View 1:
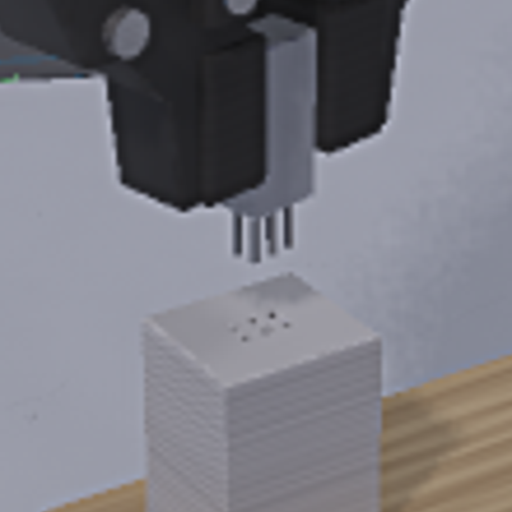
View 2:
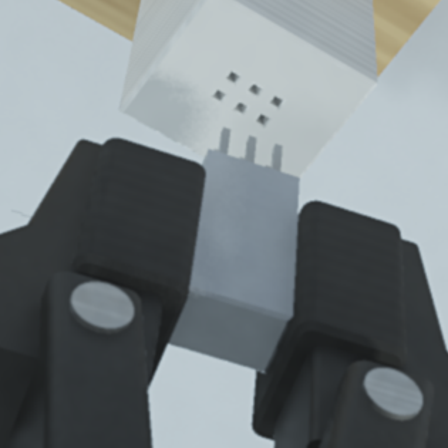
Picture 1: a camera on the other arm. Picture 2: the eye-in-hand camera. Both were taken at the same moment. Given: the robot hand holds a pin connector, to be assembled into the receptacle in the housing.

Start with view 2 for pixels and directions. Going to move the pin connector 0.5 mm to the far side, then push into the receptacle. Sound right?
No. Roll the pin connector 14° clockwise, as seen from its rear end. Then make that move, and slide it straight in.

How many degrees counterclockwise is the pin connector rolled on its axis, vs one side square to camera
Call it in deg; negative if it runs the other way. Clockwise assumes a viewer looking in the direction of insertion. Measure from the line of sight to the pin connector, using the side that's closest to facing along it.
-14
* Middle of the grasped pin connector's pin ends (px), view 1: [262, 250]
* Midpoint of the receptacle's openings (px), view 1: [260, 325]
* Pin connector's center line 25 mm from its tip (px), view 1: [266, 35]
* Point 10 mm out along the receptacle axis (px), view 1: [259, 243]
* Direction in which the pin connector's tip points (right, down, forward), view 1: [0.03, 0.93, 0.38]
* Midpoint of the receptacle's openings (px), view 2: [247, 99]
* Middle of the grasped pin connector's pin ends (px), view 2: [247, 150]
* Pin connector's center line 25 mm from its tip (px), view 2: [227, 329]
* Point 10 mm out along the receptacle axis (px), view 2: [243, 158]
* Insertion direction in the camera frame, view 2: [-0.03, -0.43, 0.90]
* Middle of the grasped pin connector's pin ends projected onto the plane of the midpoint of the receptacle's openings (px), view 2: [250, 95]
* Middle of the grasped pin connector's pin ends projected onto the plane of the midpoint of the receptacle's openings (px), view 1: [263, 327]

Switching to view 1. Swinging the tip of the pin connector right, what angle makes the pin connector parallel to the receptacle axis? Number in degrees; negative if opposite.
1

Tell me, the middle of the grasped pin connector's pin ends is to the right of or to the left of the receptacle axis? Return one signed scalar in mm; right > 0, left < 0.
0.3

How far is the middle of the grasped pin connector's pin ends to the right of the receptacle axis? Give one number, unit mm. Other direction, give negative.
0.3
